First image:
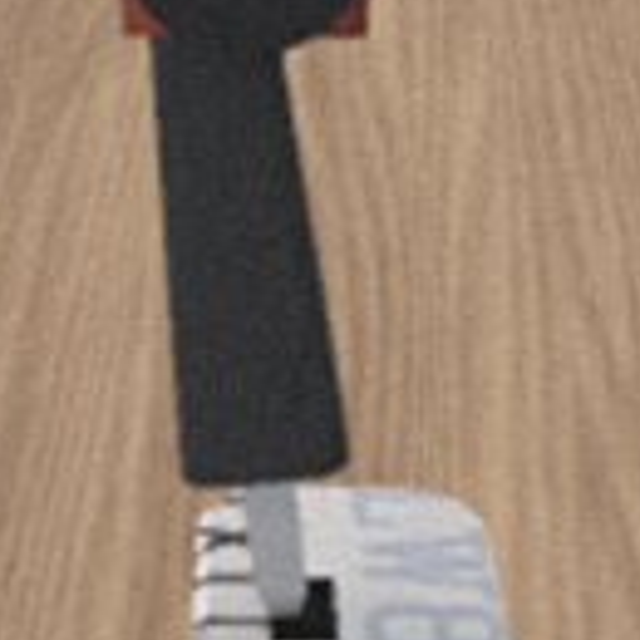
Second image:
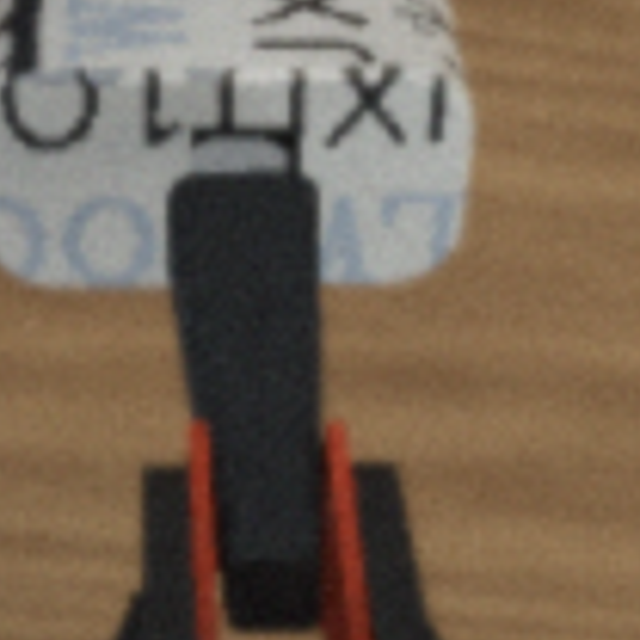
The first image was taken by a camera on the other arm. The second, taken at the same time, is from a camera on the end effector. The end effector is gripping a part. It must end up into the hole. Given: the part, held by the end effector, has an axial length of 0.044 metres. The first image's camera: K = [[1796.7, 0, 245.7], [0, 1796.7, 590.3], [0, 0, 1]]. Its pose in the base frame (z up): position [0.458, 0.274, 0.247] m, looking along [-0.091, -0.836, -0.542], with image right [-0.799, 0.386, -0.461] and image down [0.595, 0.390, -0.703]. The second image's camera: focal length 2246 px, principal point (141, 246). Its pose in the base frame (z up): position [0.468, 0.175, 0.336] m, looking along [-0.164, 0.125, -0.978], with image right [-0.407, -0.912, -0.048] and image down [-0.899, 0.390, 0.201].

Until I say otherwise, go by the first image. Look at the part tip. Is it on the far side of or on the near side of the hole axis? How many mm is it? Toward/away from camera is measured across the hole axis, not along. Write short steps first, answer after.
The first image: tip at (283, 597), hole at (302, 608)
The second image: tip at (235, 150), hole at (246, 152)
Let g be the gap along the axis, d the offset away from the first image's camera, and s the offset to the right in the first image
s ≈ -1.2 mm
In the first image it looks 0.7 mm out along the axis: 0.83 g + 0.56 d = 0.7
In the second image it looks -0.7 mm across the axis (right is positive): 0.99 d - 0.14 s = -0.7
Solving: g = 1.4 mm, d = -0.9 mm
So: 0.9 mm to the near side
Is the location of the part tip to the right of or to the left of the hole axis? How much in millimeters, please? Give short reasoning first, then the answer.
Tip at (283, 597), hole at (302, 608)
Gap along the axis ≈ 1.4 mm
Pushed straight in, it lands at (283, 616)
Its miss has a component of 19.2 px left
Scale that way ≈ 16.64 px/mm
Offset = 19.2 / 16.64 = 1.2 mm
So: 1.2 mm left
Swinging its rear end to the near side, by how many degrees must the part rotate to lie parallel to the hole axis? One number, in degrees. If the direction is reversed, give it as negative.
-1
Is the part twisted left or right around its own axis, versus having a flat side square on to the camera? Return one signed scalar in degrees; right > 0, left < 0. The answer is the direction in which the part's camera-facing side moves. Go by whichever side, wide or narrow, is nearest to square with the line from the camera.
-3
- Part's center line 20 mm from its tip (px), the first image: (245, 288)
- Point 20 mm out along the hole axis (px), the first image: (314, 302)
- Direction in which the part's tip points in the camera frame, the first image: [0.11, 0.82, 0.55]
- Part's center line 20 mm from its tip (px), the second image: (249, 321)
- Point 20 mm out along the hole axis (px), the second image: (263, 353)
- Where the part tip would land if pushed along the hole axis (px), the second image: (234, 138)
